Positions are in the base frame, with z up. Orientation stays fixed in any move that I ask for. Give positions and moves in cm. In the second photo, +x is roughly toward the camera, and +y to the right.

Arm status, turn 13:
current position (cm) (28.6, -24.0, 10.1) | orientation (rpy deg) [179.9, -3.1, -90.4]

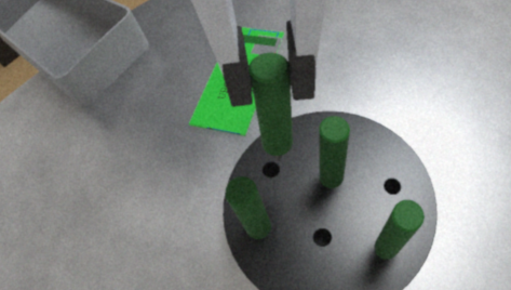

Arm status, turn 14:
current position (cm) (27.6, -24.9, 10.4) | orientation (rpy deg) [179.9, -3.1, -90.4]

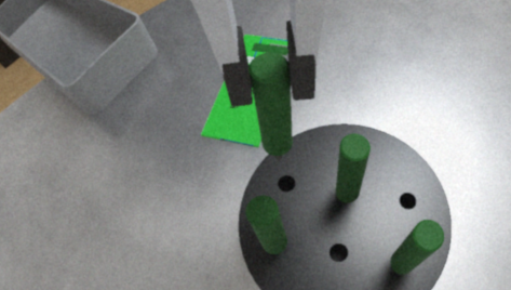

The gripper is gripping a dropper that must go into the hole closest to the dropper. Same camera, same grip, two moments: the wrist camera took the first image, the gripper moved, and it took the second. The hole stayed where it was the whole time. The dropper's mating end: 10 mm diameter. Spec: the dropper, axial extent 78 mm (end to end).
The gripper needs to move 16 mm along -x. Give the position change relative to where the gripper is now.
(-1.6, 0.0, 0.0)

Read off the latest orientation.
[179.9, -3.1, -90.4]

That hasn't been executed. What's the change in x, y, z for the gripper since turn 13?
(-1.0, -0.9, 0.3)
